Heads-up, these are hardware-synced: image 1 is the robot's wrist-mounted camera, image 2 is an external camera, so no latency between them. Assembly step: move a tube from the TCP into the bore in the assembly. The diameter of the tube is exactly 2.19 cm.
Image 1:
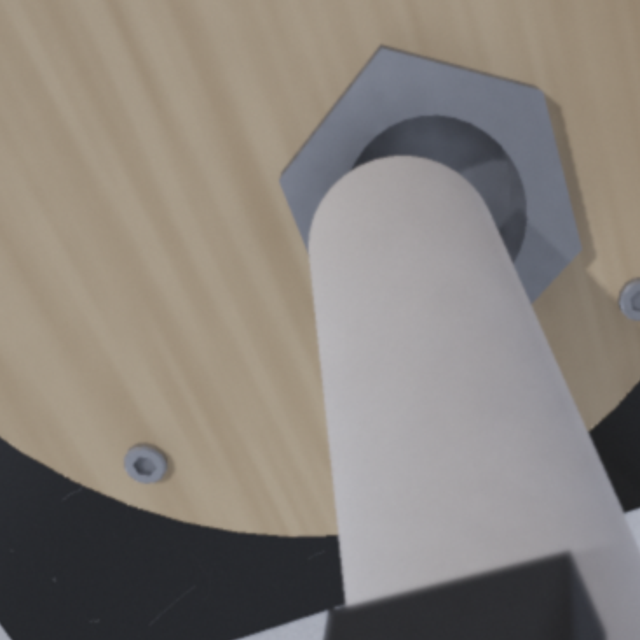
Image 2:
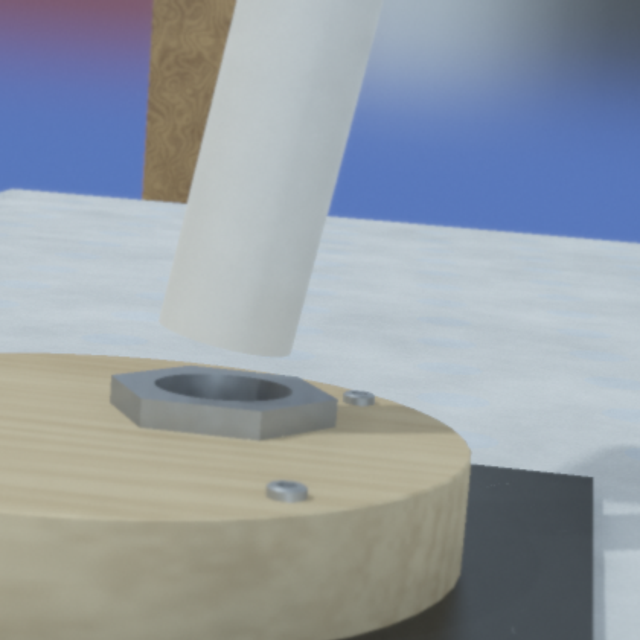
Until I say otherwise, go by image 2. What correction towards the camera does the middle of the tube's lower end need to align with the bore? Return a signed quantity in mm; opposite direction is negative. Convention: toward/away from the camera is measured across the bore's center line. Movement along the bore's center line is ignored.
-4.8
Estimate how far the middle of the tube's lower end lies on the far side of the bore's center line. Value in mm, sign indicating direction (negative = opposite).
-4.8
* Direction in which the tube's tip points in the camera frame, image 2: [-0.26, 0.95, 0.19]
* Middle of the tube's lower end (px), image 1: (404, 252)
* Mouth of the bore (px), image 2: (223, 387)
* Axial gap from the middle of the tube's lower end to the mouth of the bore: 9.2 mm
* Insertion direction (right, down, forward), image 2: [-0.08, 0.98, 0.19]
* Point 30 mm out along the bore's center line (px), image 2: (236, 205)
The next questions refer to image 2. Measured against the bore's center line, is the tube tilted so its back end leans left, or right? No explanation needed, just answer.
Right
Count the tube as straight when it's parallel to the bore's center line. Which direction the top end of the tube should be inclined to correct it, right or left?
It should be inclined to the left.
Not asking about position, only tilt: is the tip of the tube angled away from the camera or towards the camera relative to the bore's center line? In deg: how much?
1 deg away
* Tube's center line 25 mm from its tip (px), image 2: (263, 185)
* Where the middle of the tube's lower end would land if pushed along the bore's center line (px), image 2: (221, 392)
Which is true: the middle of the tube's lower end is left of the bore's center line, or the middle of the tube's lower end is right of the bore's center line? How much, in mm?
0.4 mm left
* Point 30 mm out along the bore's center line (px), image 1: (457, 285)
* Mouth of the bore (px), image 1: (436, 216)
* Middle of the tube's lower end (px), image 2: (225, 336)
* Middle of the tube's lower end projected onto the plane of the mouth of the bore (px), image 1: (401, 233)
